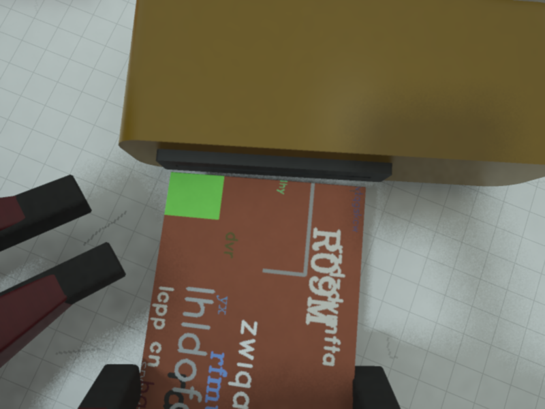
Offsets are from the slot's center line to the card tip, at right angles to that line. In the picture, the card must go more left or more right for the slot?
More right
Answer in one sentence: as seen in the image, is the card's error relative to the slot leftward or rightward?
Its error is leftward.
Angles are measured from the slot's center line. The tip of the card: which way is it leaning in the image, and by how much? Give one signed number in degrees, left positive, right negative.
-3°
